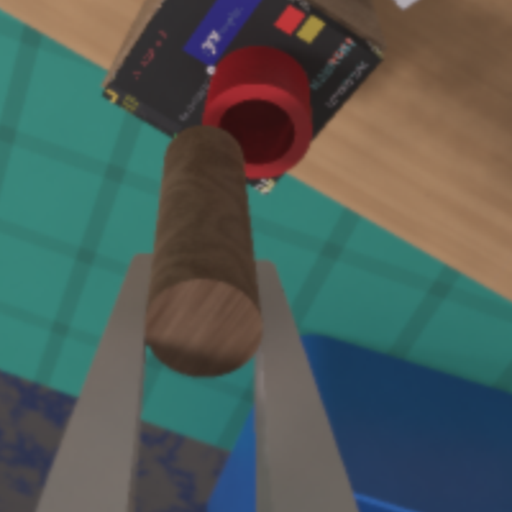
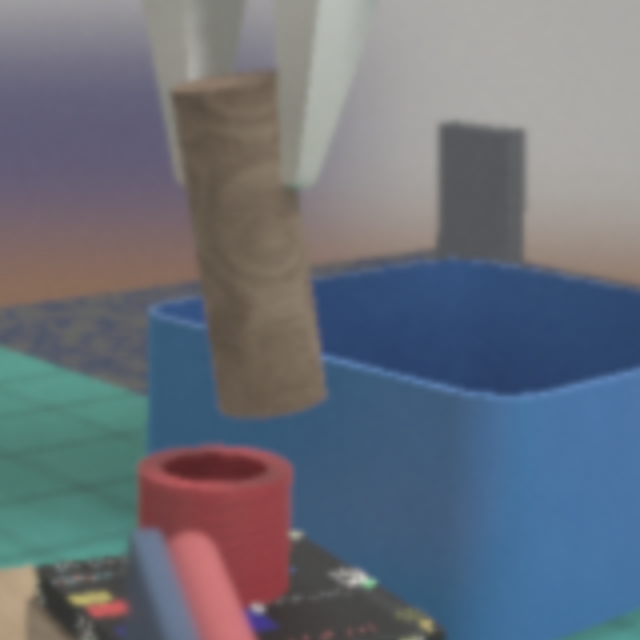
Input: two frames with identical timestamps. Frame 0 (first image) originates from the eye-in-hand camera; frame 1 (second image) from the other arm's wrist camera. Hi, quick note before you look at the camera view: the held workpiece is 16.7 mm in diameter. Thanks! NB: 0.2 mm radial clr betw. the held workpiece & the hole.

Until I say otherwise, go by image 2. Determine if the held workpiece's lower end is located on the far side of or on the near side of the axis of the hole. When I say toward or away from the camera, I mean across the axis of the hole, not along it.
near side

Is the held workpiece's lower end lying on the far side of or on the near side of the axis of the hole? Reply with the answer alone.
near side
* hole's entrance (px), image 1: (256,132)
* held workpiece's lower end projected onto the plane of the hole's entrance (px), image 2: (270,477)
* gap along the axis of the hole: 12.4 mm
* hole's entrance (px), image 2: (214,467)
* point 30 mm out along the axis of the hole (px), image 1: (250,219)
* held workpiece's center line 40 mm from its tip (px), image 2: (234,145)

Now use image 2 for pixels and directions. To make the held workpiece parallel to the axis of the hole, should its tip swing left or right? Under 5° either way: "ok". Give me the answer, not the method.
left

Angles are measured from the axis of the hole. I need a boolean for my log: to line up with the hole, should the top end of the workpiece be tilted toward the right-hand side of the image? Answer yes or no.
yes
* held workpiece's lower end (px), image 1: (203,161)
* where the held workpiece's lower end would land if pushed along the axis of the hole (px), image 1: (209,130)

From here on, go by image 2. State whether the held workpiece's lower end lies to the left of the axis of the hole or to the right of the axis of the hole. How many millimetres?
right, 8.9 mm
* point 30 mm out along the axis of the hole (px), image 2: (216,280)
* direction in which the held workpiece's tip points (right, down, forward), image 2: [0.19, 0.96, 0.22]
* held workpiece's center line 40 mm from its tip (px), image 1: (203,284)

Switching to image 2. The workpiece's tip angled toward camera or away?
away

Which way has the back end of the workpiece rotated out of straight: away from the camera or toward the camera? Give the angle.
Toward the camera, 2°
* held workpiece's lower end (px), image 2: (272,400)
